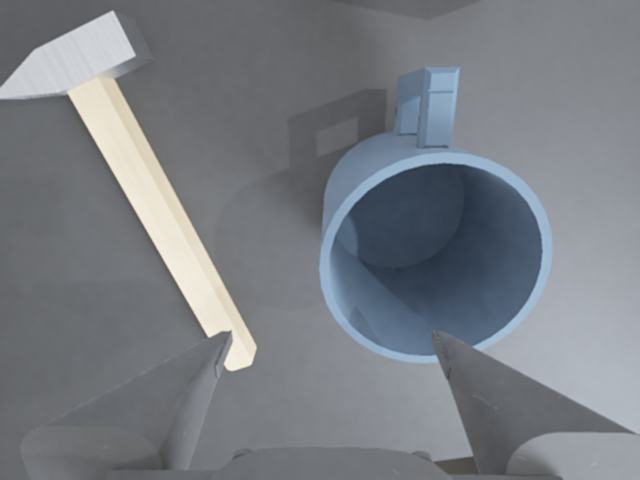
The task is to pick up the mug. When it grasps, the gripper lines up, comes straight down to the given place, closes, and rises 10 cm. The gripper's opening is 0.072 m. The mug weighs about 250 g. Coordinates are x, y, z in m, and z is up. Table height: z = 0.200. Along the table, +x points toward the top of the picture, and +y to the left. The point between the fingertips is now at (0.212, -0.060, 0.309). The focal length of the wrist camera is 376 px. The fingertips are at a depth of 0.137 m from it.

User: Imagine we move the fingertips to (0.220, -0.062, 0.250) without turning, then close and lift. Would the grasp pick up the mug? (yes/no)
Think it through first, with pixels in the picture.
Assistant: Open fingertips: (264, 254) and (407, 254)
Their height above the table: 0.050 m
Way in: clear.
The fingers overlap it by 0.043 m from their tips.
Width at the pads: 0.006 m
Once gripped, the pads press on it head-on.
Weight: about 250 g
Center of mass: (407, 214), 0.044 m horizontally from the middle of where it's gripped
The pads can hold that.
Answer: yes

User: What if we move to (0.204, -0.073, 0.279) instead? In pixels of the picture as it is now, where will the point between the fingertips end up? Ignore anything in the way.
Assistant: (359, 313)

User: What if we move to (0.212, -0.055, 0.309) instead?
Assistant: (318, 335)

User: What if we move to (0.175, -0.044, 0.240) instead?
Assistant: (302, 319)

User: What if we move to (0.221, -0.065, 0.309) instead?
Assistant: (347, 314)
